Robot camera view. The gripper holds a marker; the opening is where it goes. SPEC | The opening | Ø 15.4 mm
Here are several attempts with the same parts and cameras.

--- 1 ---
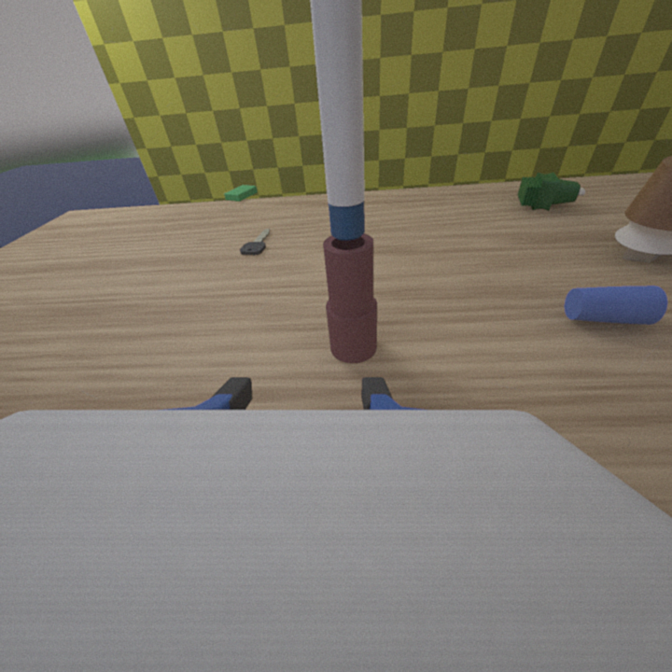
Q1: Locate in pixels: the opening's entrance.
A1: [348, 242]
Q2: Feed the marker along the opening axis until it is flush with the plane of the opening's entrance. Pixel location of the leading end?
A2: [348, 242]

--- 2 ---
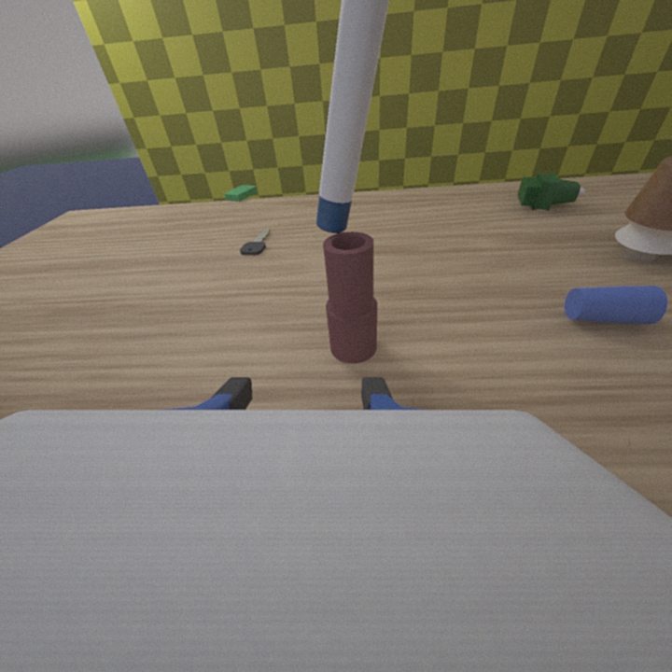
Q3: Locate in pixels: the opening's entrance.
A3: [348, 242]
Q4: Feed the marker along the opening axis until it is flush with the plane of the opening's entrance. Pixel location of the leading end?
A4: [331, 230]

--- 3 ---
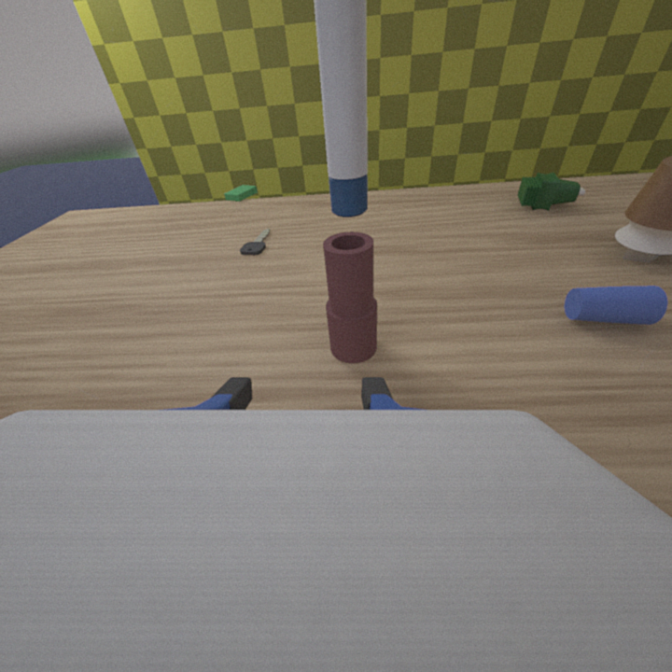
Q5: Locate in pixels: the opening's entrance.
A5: [348, 242]
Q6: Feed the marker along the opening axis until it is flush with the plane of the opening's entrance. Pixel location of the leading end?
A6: [351, 243]

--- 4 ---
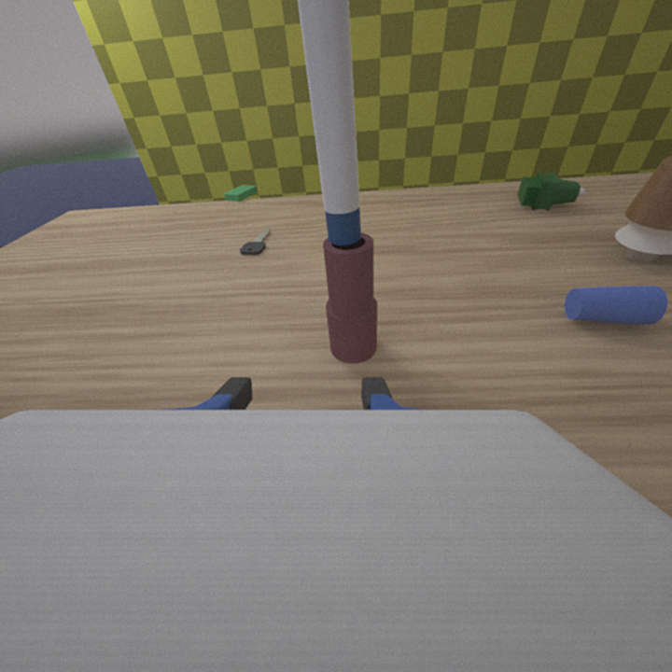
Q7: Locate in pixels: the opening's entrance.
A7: [348, 242]
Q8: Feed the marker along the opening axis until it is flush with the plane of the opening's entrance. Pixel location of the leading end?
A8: [344, 240]

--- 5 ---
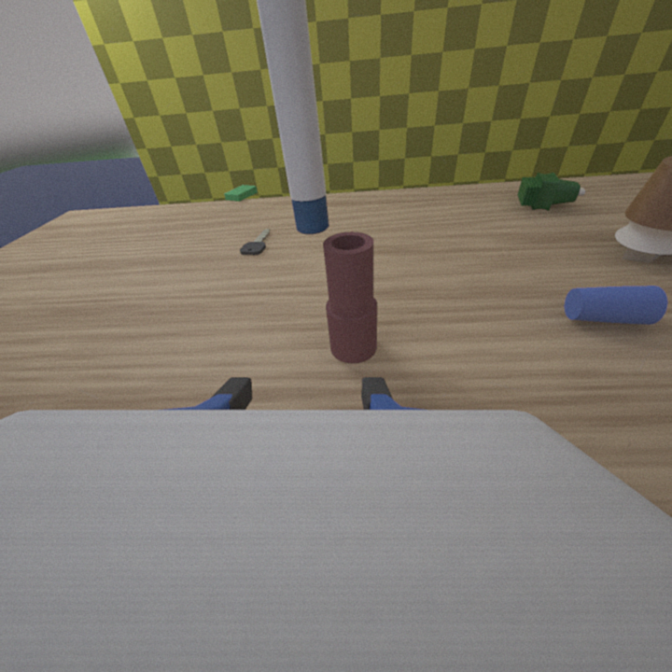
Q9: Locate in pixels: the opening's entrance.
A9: [348, 242]
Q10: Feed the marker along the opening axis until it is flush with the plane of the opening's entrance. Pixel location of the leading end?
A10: [314, 239]

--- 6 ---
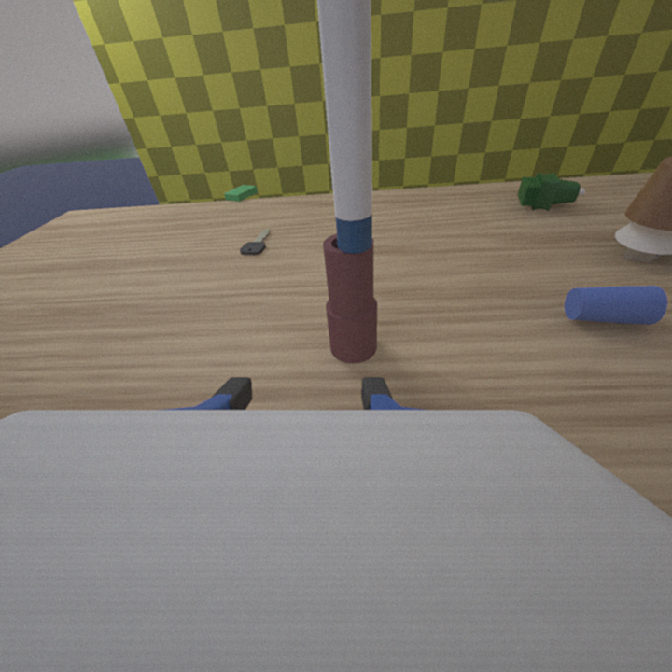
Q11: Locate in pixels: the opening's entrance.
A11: [348, 242]
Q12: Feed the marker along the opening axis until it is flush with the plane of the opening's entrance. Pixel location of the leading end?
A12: [355, 247]

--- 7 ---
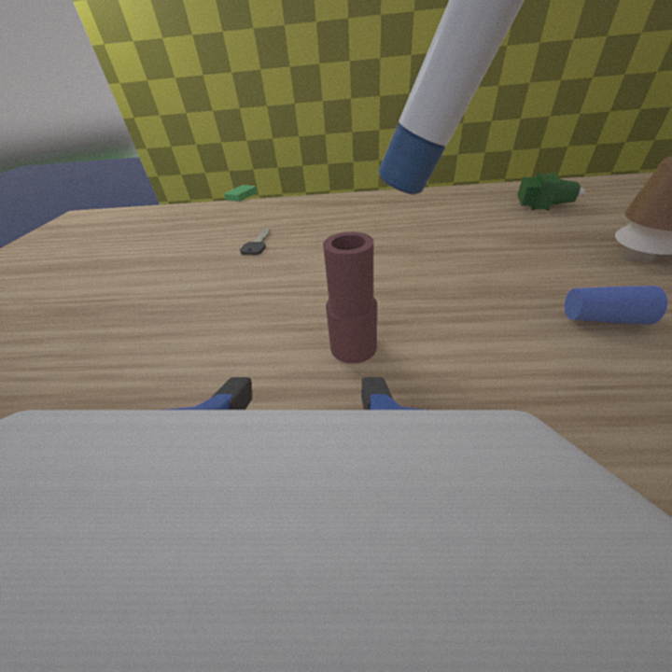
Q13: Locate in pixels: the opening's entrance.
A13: [348, 242]
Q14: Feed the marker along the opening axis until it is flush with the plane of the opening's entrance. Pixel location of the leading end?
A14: [394, 272]

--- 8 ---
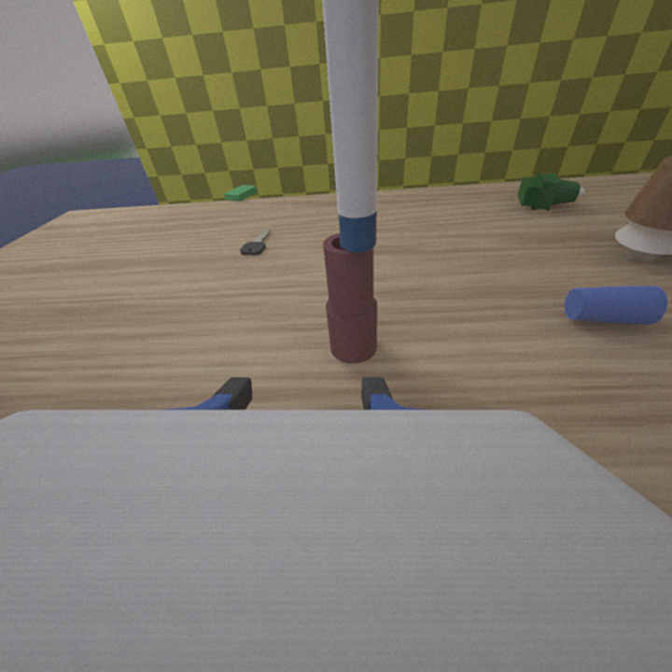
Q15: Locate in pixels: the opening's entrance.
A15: [348, 242]
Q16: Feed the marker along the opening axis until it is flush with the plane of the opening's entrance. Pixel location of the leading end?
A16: [358, 252]
